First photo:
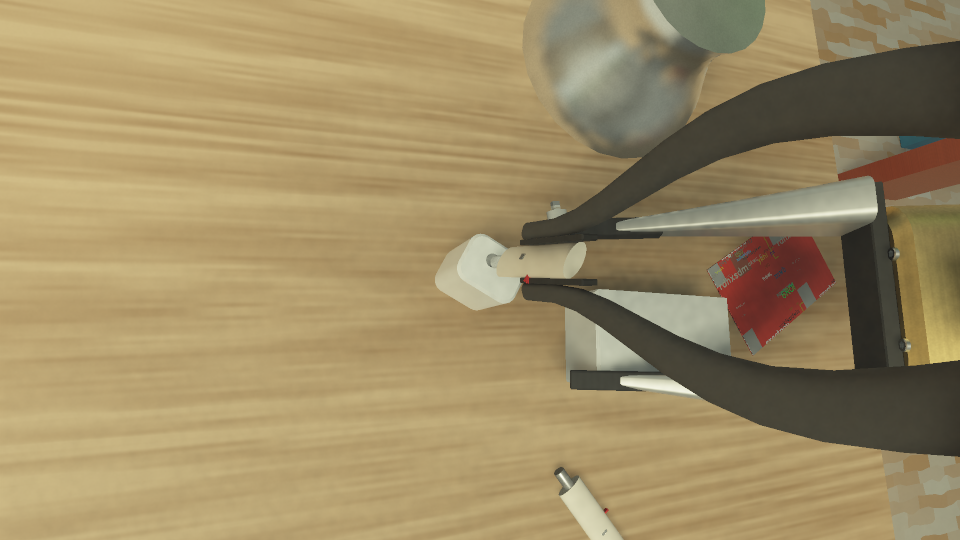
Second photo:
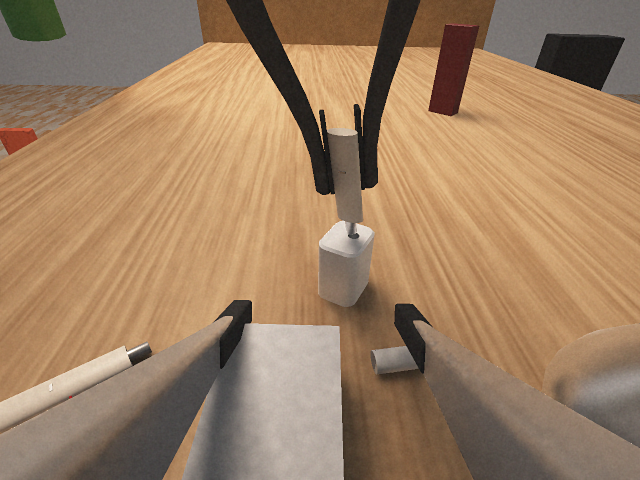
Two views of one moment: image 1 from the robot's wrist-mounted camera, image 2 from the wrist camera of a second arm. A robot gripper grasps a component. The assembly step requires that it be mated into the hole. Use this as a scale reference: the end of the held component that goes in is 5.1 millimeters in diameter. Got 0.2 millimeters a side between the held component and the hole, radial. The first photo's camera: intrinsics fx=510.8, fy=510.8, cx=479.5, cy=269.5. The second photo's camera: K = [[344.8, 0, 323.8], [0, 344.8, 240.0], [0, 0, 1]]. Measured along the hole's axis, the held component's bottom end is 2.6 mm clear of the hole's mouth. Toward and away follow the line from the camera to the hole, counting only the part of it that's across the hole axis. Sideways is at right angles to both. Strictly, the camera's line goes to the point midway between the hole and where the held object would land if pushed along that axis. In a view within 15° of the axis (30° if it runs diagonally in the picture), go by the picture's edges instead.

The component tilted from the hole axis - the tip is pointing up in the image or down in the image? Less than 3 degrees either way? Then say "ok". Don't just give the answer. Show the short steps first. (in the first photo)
Tip at (496, 262)
30 mm back along its center line: (538, 261)
If it were straight, that would be at (530, 246)
The difference has a component of 16.4 px down in the image
At about 3.0 px/mm, that's 16.4 / 3.0 = 5.5 mm
Its rear end leans asin(5.5 / 30) = 11° that way, so its tip points up in the image
=> Up

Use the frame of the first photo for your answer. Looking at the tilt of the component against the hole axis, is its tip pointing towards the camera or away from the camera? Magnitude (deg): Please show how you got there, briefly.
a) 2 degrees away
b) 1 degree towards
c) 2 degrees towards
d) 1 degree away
Tip at (496, 262)
30 mm back along its center line: (538, 261)
If it were straight, that would be at (530, 246)
The difference has a component of 2.1 px away from the camera
At about 2.64 px/mm, that's 2.1 / 2.64 = 0.8 mm
Its rear end leans asin(0.8 / 30) = 2° that way, so its tip points towards the camera
=> c
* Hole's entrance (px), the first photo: (492, 260)
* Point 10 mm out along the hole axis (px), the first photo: (502, 255)
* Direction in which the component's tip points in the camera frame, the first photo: [-0.44, 0.00, 0.90]
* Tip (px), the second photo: (351, 231)
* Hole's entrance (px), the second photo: (353, 235)
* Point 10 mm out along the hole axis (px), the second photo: (355, 217)
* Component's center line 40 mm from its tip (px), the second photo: (344, 155)
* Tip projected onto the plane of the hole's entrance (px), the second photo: (351, 235)
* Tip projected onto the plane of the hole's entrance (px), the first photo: (493, 263)

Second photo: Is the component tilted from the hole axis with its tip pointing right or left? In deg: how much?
Right, 8 degrees

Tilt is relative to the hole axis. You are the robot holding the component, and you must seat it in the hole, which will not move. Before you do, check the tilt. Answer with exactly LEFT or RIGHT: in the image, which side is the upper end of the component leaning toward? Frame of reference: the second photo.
LEFT
